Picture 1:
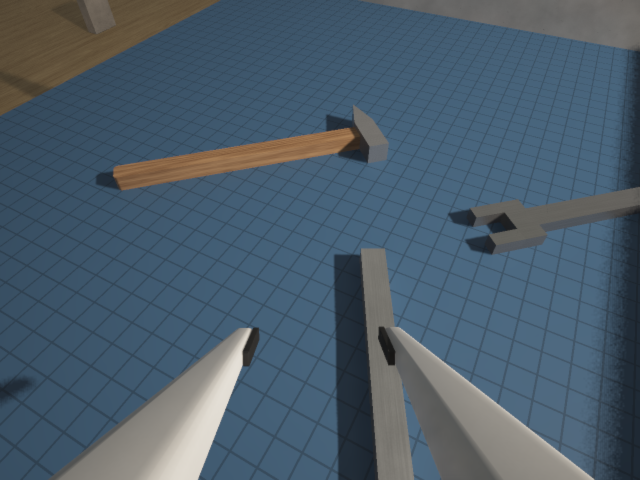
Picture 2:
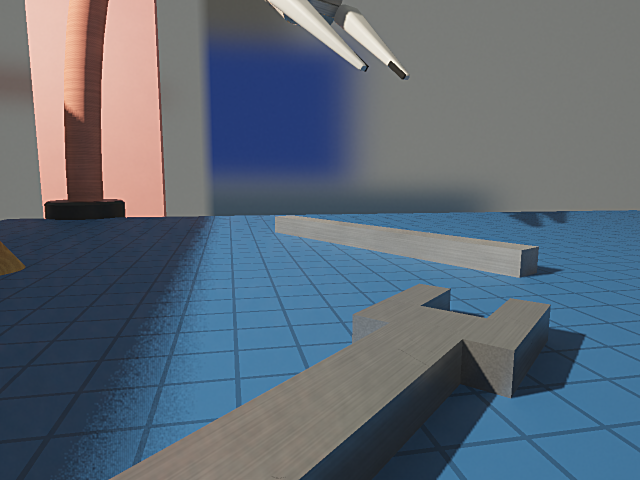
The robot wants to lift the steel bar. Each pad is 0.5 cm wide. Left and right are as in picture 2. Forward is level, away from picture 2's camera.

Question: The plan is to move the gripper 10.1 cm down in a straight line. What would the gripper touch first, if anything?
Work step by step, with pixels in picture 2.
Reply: Path of the gripper's tip: [386, 73] to [383, 197]
Height above the table: 13.5 cm to 3.5 cm
Nothing is in the way.
Answer: Nothing
